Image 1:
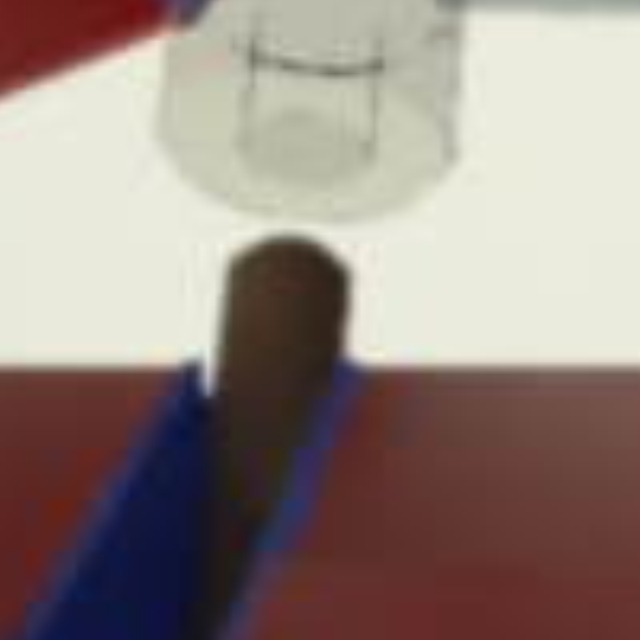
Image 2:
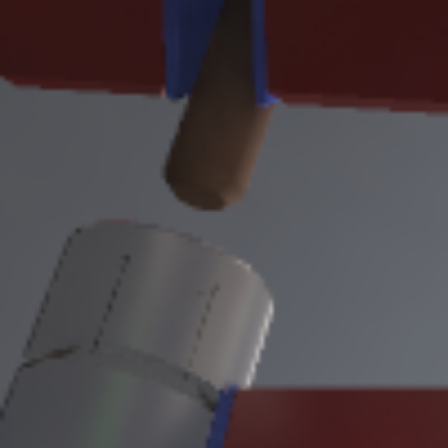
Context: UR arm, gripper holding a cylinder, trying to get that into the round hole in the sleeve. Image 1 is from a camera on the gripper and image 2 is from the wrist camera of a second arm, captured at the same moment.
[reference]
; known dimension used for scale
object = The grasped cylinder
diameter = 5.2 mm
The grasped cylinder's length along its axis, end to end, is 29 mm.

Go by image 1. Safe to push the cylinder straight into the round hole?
Yes. It's lined up and straight, so push it straight in.
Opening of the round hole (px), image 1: [306, 152]
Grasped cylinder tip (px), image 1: [292, 254]
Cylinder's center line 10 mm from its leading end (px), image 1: [267, 479]
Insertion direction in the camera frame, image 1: [0.00, -0.82, 0.57]
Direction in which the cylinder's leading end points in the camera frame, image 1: [0.00, -0.82, 0.57]
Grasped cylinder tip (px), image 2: [198, 197]
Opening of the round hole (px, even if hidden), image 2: [172, 270]
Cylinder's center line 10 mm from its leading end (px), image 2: [245, 61]
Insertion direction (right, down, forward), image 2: [-0.25, 0.84, -0.48]
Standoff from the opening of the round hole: 5 mm
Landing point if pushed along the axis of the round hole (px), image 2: [173, 270]
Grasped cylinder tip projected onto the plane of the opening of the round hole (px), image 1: [302, 151]
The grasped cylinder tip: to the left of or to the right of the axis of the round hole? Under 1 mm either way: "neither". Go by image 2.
neither
